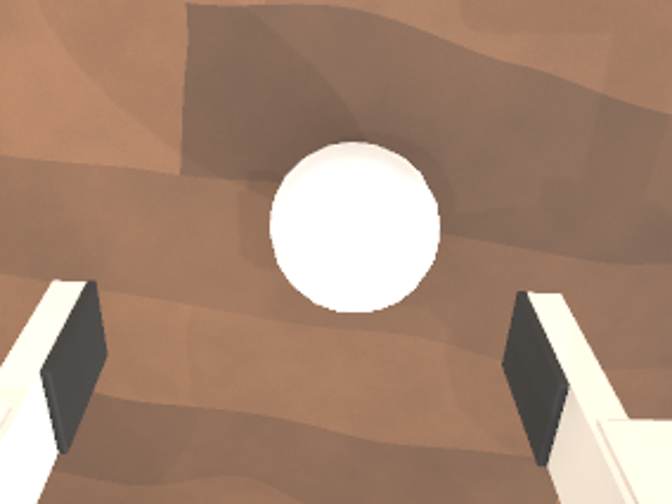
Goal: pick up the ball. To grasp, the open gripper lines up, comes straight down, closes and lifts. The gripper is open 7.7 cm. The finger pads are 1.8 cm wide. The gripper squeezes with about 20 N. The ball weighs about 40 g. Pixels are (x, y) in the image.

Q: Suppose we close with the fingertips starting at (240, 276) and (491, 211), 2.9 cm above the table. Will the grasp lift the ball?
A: Yes.
